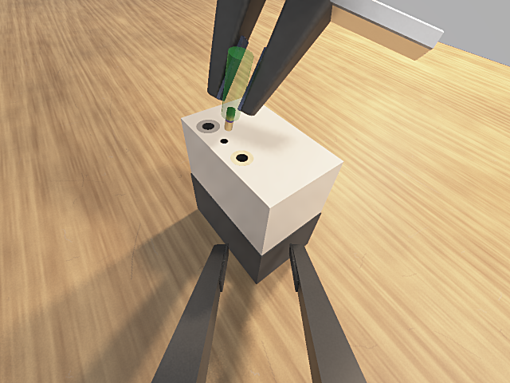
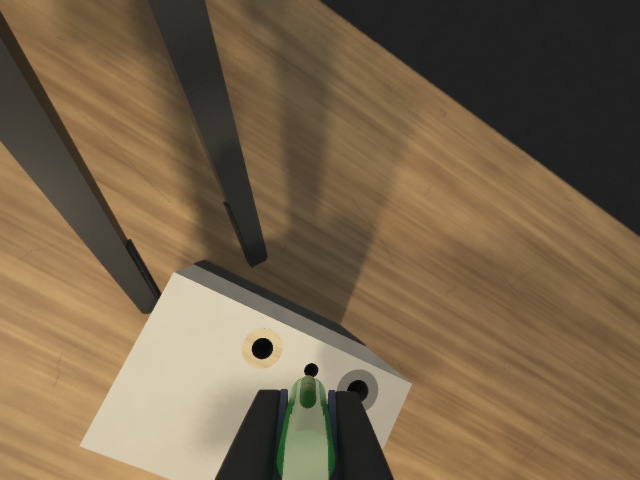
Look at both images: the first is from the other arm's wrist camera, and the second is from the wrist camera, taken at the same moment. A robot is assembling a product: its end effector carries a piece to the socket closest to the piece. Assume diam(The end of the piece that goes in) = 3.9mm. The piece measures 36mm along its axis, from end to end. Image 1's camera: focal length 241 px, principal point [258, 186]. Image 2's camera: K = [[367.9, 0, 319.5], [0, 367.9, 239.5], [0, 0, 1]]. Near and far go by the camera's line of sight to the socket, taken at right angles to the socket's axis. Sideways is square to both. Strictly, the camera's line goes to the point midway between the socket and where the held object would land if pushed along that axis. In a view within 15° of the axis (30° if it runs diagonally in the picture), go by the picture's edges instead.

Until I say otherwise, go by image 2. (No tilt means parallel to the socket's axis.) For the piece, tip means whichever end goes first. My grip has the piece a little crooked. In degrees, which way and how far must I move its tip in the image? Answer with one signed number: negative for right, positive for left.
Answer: 9.1°
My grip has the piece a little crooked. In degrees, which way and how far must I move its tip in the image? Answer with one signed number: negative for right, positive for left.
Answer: 9.1°
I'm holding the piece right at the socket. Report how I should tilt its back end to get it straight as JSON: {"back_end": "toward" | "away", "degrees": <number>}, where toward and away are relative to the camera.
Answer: {"back_end": "away", "degrees": 5.8}
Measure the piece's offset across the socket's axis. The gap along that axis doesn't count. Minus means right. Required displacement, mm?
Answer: -2.2 mm
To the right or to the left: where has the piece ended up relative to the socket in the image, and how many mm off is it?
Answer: To the left, 2.2 mm
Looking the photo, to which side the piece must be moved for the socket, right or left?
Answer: Right
